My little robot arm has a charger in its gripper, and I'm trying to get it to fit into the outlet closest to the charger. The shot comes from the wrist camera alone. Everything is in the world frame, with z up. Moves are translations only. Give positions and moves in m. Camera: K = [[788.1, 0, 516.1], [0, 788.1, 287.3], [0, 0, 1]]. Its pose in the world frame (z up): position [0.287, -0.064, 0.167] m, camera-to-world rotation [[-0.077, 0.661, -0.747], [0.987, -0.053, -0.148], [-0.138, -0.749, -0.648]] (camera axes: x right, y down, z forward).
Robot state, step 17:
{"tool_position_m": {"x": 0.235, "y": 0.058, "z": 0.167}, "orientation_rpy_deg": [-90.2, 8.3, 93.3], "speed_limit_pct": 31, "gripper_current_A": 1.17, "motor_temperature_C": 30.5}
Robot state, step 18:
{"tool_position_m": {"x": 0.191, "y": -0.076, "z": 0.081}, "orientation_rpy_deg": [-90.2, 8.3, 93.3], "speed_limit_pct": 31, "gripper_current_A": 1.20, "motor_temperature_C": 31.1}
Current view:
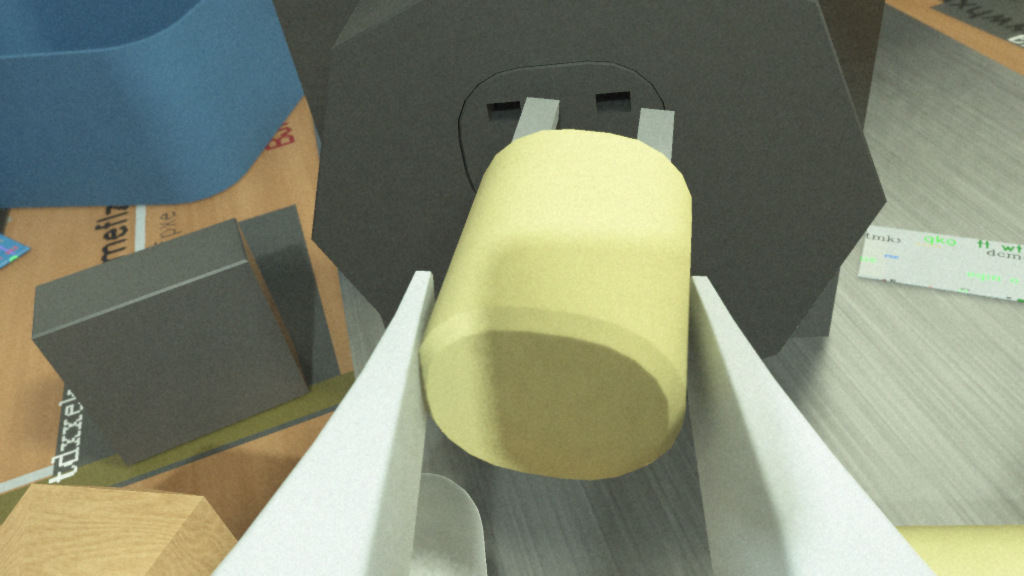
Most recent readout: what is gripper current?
1.20 A
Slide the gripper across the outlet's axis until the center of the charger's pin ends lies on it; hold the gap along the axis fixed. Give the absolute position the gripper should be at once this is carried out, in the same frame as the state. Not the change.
{"x": 0.191, "y": -0.083, "z": 0.080}
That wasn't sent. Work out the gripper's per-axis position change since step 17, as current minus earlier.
{"x": -0.044, "y": -0.134, "z": -0.086}
